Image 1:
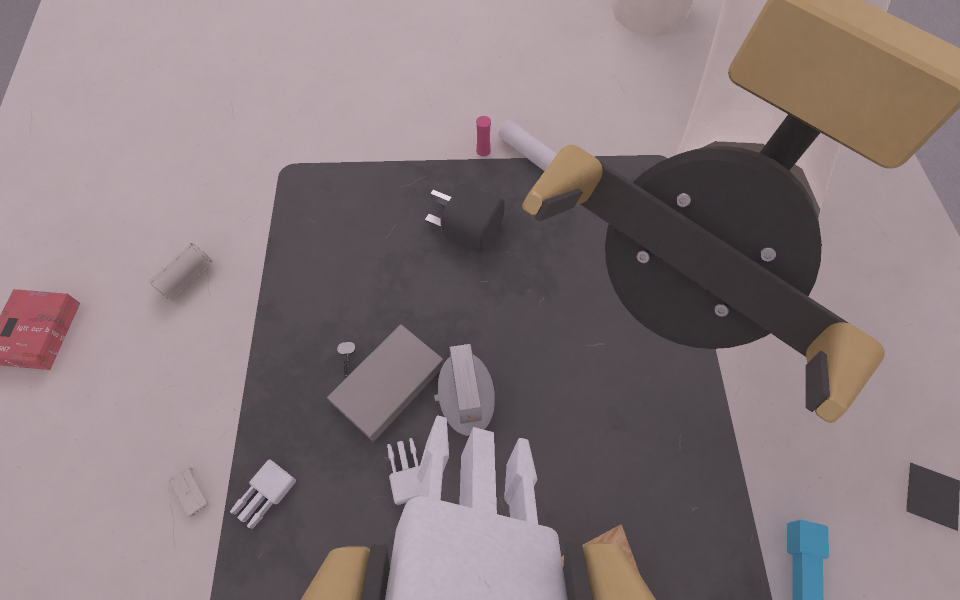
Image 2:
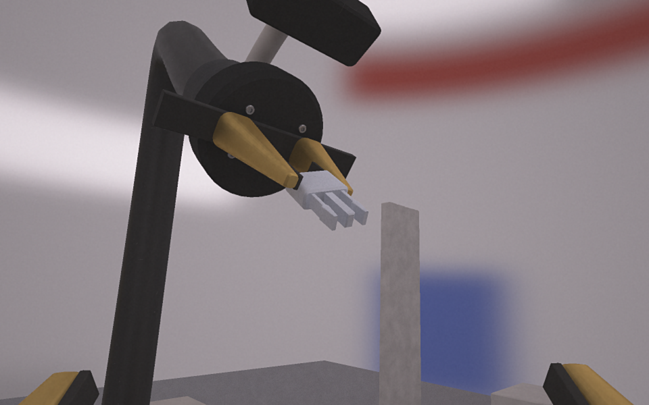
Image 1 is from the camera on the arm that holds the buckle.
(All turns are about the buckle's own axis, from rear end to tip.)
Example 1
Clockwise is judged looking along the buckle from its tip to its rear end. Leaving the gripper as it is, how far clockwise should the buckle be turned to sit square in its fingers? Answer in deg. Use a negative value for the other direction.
19
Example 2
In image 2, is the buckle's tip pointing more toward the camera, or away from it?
Toward
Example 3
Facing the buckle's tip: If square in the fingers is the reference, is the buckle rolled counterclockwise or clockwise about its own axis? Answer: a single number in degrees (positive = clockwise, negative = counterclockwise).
-19
